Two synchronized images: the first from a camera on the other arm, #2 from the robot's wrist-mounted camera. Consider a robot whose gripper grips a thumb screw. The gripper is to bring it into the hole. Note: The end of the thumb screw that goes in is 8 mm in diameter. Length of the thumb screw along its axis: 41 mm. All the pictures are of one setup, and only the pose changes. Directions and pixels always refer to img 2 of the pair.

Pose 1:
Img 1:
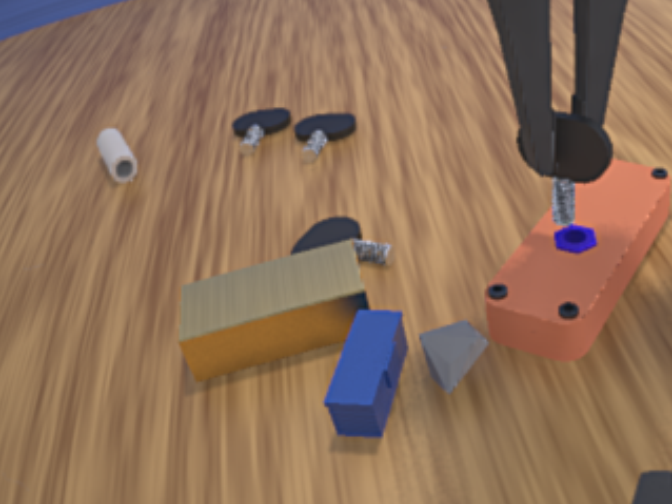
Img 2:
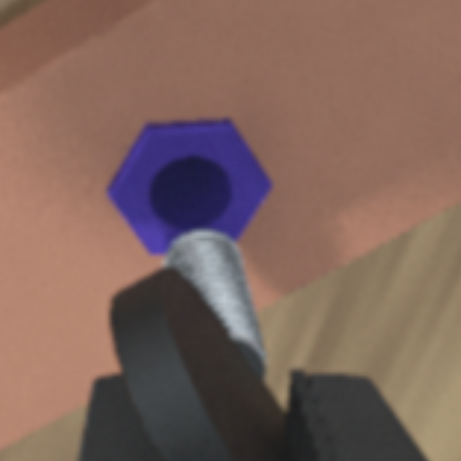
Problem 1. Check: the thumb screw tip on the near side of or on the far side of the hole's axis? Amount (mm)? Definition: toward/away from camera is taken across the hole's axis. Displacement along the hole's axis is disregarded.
6 mm to the far side
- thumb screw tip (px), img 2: [202, 263]
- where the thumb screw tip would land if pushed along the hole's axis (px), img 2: [197, 243]

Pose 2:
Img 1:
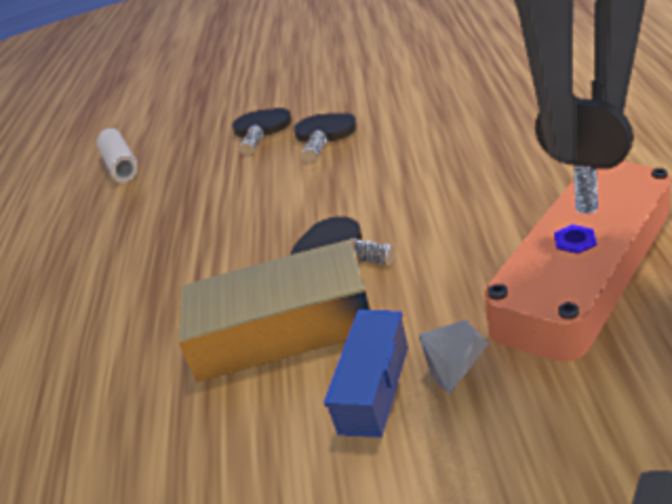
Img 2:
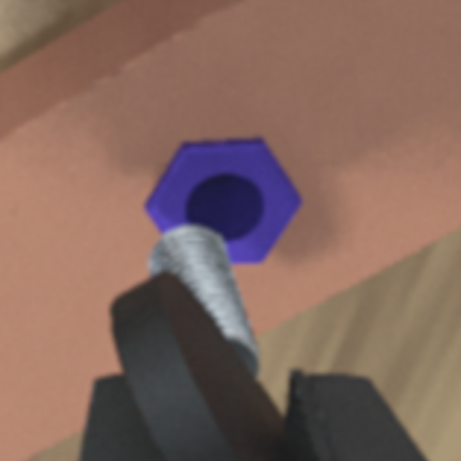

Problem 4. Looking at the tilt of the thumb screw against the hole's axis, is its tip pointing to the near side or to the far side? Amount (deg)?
1.9° to the near side
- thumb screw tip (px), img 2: [187, 258]
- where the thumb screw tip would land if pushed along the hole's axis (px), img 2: [175, 210]

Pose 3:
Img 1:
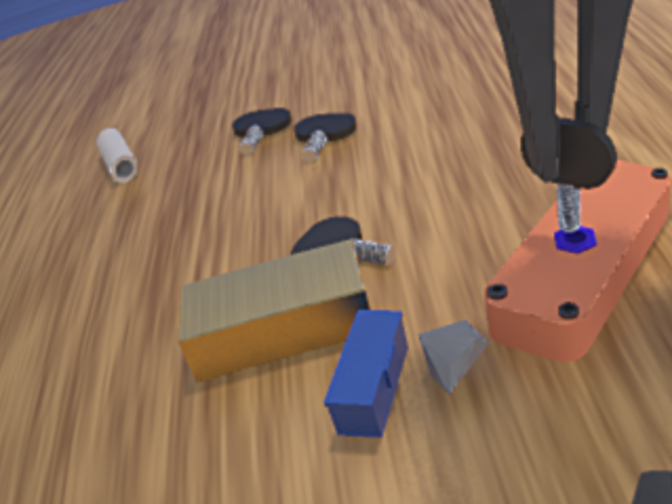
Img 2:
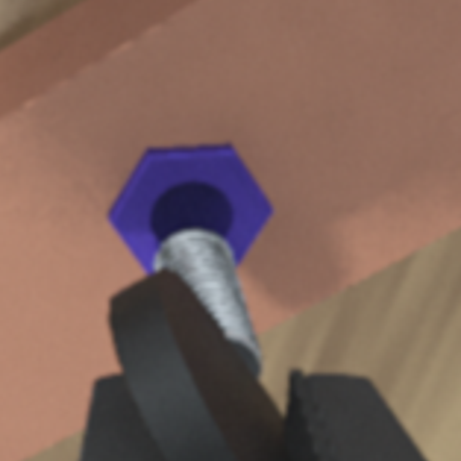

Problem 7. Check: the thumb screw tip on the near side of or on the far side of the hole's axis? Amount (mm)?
4 mm to the far side

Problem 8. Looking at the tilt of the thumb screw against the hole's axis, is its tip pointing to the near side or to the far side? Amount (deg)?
0.0°
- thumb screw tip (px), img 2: [193, 263]
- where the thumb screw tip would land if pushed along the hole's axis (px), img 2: [189, 250]
